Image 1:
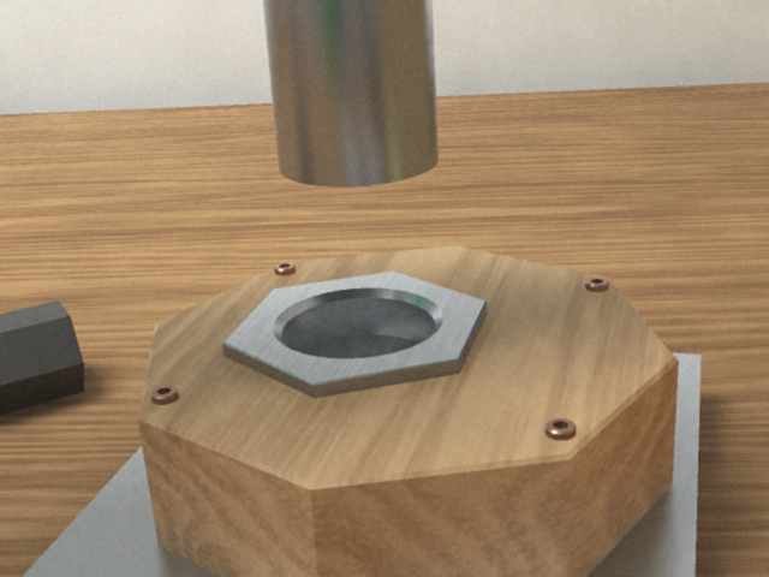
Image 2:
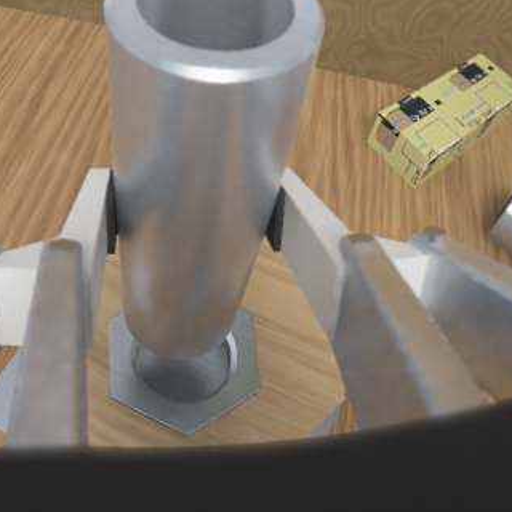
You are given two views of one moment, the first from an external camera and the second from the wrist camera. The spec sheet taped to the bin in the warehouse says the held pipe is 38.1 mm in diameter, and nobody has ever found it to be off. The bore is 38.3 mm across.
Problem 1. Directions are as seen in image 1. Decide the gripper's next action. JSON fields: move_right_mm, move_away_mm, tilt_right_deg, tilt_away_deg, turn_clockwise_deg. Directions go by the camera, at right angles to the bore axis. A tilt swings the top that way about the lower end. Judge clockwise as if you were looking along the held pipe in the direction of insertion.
{"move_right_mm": -3.0, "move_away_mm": -4.3, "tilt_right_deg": 0, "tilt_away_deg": 0, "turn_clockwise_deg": 0}
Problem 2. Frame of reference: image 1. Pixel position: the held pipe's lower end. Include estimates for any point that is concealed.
(358, 162)
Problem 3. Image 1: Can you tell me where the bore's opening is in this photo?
(357, 320)
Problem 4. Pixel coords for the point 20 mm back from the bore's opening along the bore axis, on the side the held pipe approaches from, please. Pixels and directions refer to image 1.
(352, 245)
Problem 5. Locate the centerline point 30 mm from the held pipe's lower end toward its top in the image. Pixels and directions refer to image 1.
(350, 35)
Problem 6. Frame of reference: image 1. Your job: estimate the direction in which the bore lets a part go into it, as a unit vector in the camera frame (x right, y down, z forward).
[0.06, 0.92, 0.38]
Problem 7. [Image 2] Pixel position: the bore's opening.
(183, 354)
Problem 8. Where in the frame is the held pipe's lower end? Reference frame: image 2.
(179, 307)
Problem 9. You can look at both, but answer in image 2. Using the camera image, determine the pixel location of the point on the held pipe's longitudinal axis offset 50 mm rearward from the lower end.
(189, 232)
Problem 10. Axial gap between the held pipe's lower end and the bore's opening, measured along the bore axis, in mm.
39.1 mm
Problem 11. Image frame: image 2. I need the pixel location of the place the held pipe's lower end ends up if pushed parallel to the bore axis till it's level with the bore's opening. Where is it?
(174, 345)
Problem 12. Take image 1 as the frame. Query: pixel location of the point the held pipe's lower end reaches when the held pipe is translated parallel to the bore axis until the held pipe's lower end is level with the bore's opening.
(369, 312)
